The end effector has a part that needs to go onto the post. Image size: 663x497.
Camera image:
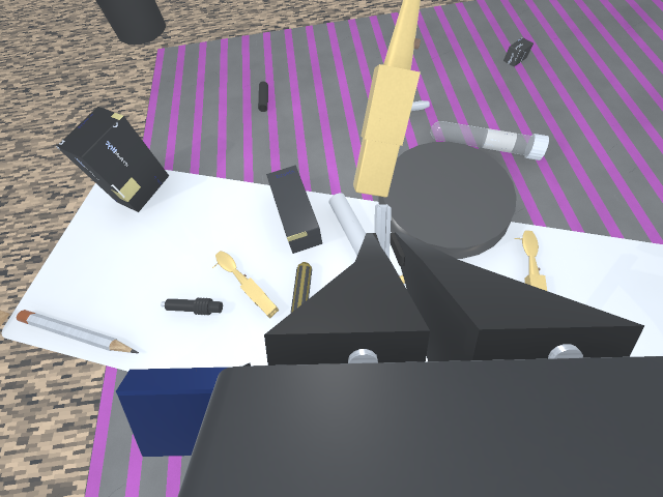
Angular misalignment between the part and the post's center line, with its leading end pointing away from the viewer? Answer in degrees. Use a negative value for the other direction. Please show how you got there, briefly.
If it were straight, the part would be seen about 80° from end-on
It's seen about 78° from end-on
Its rear end leans 80 - 78 = 2° toward the viewer, so its leading end points away from the viewer
Answer: 2

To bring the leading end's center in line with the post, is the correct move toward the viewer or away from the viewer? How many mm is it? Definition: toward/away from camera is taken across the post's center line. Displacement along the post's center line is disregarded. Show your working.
Leading end at (369, 191), post at (383, 204)
Gap along the axis ≈ 7.5 mm
Pushed straight on, it lands at (369, 212)
Its miss has a component of 8.0 px toward the viewer
Scale that way ≈ 0.59 px/mm
Offset = 8.0 / 0.59 = 13.6 mm
Answer: 13.6 mm away

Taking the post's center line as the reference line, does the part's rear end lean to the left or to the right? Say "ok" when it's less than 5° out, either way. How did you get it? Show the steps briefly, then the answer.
Leading end at (369, 191)
50 mm back along its center line: (406, 23)
If it were straight, that would be at (372, 23)
The difference has a component of 34.0 px to the right
At about 3.48 px/mm, that's 34.0 / 3.48 = 9.8 mm
Its rear end leans asin(9.8 / 50) = 11° that way, so its leading end points to the left
Answer: right
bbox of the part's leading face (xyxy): [352, 185, 387, 197]
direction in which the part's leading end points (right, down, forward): [-0.17, 0.91, 0.37]
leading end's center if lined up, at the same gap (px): (383, 185)
